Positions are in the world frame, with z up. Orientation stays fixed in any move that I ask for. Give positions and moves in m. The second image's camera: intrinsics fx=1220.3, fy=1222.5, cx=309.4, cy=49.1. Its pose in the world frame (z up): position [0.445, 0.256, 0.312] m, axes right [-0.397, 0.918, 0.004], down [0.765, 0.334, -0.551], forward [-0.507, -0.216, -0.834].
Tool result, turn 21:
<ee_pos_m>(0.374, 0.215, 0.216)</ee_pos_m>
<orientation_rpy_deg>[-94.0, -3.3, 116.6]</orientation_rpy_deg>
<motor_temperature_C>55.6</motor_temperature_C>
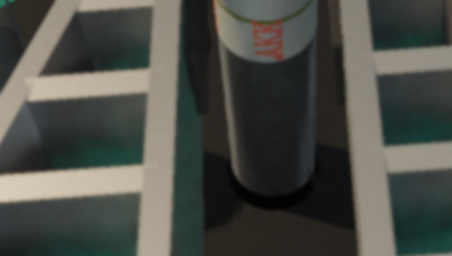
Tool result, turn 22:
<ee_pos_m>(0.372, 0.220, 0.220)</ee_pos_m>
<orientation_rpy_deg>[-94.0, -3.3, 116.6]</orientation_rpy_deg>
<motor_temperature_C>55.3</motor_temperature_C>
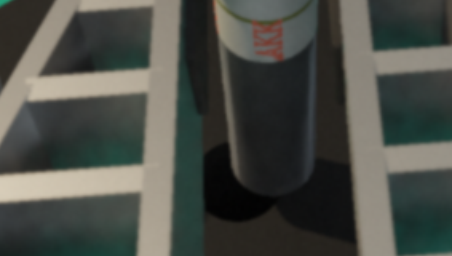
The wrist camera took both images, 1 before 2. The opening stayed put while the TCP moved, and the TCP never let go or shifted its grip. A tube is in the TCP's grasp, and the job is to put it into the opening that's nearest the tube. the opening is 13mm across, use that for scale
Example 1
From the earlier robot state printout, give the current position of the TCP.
(0.372, 0.220, 0.220)
